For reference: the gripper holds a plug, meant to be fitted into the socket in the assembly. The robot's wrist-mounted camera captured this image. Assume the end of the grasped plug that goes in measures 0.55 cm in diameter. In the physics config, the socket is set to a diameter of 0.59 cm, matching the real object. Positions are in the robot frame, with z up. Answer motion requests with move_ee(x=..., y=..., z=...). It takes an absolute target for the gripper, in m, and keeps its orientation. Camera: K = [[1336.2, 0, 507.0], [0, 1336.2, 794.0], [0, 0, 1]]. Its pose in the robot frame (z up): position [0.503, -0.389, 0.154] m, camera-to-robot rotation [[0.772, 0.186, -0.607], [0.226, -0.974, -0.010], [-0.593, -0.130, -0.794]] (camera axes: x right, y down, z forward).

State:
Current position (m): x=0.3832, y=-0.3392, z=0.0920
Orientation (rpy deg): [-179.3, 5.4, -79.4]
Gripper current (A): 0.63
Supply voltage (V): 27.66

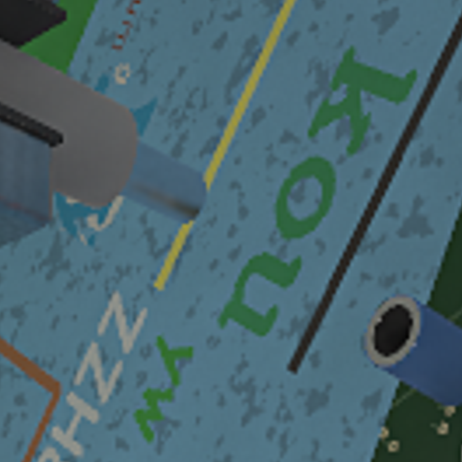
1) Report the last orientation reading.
[-179.3, 5.4, -79.4]
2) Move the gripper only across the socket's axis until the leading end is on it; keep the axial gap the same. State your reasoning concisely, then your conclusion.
Now at x=0.3832, y=-0.3392, z=0.0920
Move by x=0.0105, y=-0.0053, z=0.0000
x: 0.3832 + 0.0105 = 0.3937
y: -0.3392 - 0.0053 = -0.3445
z: 0.0920 + 0.0000 = 0.0920
Answer: move_ee(x=0.3937, y=-0.3445, z=0.0920)
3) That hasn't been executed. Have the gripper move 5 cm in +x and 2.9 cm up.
move_ee(x=0.4332, y=-0.3392, z=0.1210)
